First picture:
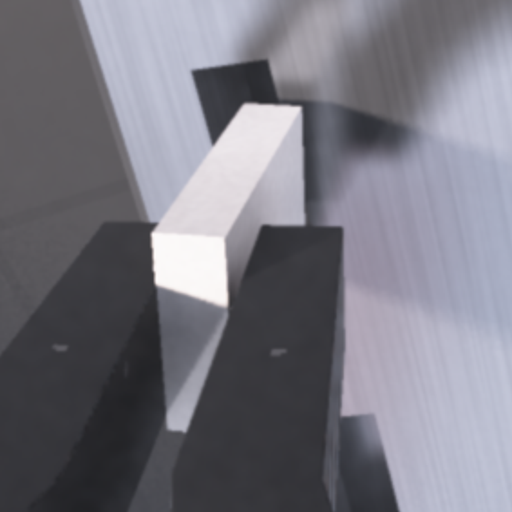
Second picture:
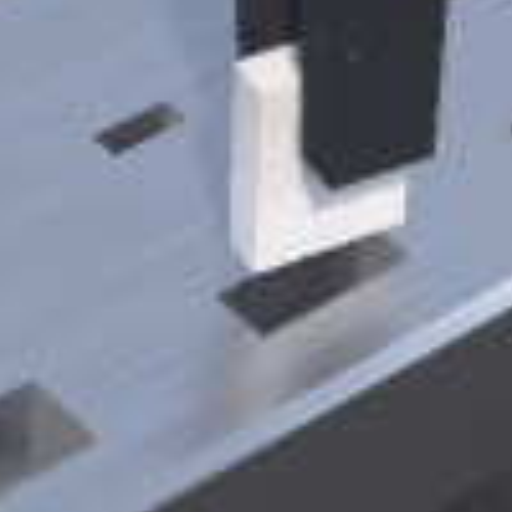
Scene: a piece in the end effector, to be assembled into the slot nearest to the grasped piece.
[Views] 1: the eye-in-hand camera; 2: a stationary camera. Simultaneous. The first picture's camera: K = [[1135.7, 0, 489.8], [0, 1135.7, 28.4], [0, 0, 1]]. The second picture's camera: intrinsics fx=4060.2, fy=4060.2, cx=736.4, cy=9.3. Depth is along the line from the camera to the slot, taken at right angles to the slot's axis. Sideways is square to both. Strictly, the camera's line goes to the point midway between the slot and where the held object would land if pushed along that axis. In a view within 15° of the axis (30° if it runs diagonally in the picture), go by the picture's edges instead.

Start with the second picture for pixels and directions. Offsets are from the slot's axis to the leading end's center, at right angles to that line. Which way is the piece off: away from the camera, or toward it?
away
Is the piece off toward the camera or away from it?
away
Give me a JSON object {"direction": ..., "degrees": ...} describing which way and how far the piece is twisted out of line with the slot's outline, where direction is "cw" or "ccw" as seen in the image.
{"direction": "cw", "degrees": 12}
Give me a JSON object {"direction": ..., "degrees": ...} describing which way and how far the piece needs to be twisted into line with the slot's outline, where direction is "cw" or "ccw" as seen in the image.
{"direction": "ccw", "degrees": 12}
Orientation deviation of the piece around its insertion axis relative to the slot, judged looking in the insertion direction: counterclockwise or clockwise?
clockwise
